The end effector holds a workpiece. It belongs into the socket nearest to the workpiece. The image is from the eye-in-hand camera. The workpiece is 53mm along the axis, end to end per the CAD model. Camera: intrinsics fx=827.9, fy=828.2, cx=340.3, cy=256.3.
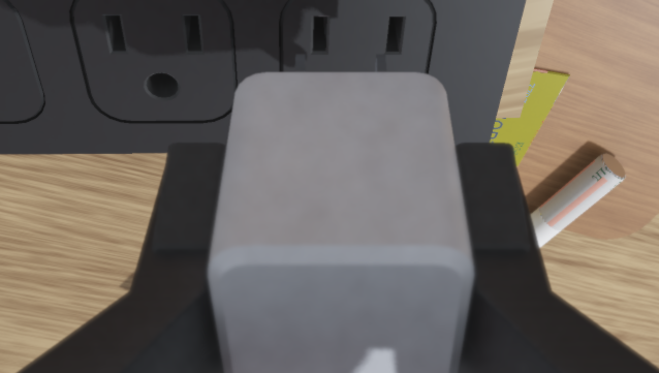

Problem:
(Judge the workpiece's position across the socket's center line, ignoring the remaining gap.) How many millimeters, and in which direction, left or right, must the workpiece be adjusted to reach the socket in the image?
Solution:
3.1 mm, right
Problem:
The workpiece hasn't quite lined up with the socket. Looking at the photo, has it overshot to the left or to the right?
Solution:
It has overshot to the left.
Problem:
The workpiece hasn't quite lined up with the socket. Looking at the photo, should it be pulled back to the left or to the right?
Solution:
It should be pulled back to the right.
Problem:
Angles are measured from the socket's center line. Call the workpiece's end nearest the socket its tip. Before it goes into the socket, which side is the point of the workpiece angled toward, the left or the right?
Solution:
It's angled toward the right.
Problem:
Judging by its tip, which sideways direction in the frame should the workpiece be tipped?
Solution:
Left
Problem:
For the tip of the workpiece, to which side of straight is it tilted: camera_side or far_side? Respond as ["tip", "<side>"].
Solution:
["tip", "far_side"]
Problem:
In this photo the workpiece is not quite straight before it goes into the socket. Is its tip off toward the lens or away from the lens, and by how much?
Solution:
Away from the lens, 6°
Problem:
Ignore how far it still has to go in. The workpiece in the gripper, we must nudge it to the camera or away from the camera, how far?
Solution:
Away from the camera, 1.0 mm.
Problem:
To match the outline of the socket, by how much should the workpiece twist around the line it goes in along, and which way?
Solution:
Clockwise, 3°.
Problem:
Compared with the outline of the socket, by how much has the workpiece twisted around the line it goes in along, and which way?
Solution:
Anticlockwise, 3°.
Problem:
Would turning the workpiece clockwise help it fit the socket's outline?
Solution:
Yes.
